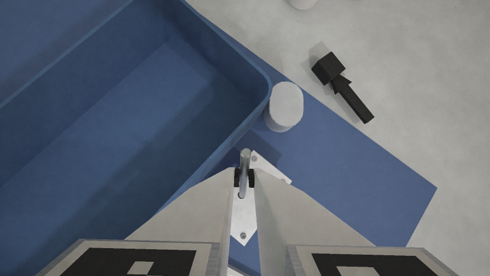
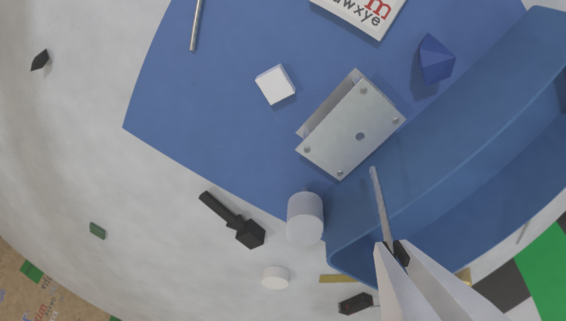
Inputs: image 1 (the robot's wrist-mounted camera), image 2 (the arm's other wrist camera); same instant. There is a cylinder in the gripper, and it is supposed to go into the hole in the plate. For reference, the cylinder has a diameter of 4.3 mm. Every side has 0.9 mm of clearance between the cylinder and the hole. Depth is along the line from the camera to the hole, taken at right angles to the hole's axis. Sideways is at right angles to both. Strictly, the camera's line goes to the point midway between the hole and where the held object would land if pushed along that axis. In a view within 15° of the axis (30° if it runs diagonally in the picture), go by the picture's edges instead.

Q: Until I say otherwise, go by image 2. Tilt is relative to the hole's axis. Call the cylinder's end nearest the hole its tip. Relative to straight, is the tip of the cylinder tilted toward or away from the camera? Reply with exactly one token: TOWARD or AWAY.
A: TOWARD

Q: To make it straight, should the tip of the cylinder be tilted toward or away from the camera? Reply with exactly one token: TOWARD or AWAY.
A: AWAY

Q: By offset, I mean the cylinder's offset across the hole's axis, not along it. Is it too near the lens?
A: No

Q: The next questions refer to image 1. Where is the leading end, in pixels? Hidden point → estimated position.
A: (242, 194)

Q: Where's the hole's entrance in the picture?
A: (241, 194)

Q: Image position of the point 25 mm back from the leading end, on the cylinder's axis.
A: (243, 184)

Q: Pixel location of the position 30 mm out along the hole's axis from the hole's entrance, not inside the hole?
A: (244, 198)

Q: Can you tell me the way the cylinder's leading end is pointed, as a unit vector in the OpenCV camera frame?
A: [-0.03, 0.46, 0.89]

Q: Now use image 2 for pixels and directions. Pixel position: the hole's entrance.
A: (360, 136)

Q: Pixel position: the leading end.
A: (372, 167)

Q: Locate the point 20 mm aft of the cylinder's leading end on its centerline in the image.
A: (380, 200)

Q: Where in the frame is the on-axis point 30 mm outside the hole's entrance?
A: (370, 165)

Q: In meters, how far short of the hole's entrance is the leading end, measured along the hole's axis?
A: 0.030 m

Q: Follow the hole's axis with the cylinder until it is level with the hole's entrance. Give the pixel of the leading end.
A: (362, 139)

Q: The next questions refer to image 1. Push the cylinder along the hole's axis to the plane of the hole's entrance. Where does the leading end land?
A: (239, 192)

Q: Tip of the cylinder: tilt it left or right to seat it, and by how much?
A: Left by 2.9°

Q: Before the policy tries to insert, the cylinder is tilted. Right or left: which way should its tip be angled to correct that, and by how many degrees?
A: Left, 2.9 degrees
